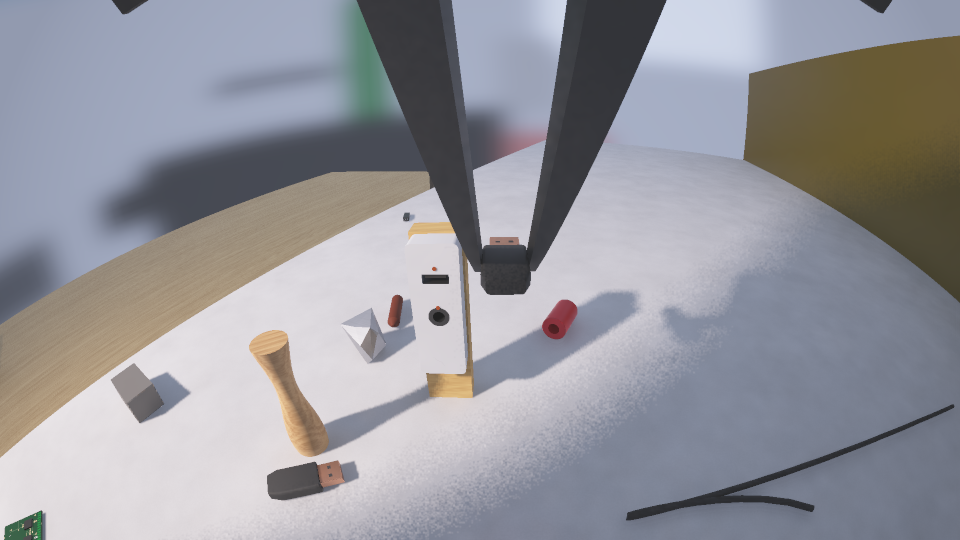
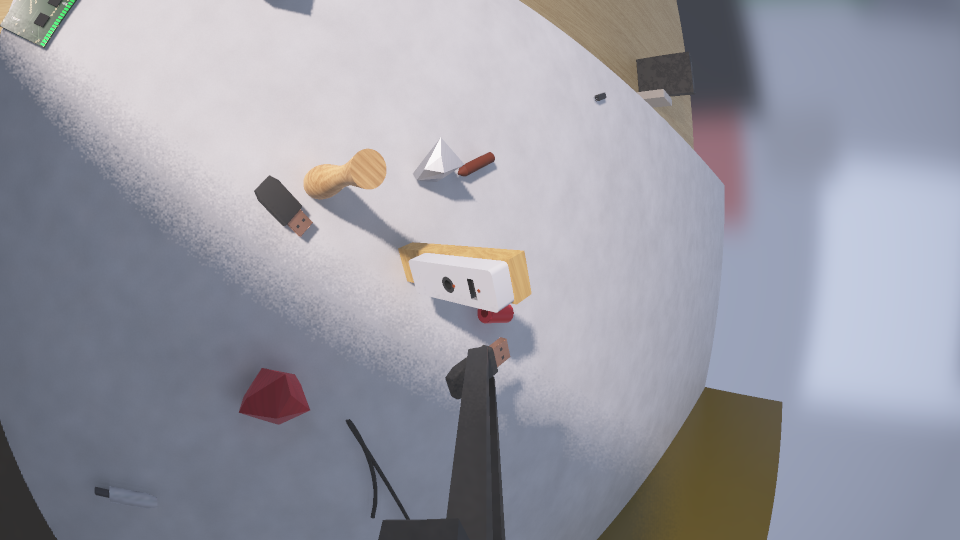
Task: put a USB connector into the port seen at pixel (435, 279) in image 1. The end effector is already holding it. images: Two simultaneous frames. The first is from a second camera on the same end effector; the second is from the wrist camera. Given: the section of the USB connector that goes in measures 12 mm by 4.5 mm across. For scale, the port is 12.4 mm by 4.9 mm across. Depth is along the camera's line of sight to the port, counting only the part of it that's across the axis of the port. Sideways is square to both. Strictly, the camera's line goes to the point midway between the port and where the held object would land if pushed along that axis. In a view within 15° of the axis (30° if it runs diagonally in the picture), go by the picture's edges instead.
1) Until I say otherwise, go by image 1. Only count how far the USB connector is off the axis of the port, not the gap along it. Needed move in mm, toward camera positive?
-25 mm
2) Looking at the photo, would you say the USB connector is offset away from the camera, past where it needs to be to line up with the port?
No
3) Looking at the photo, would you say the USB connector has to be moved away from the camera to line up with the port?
Yes
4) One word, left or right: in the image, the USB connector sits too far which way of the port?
right
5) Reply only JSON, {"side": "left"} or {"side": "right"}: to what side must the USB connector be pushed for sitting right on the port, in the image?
{"side": "left"}
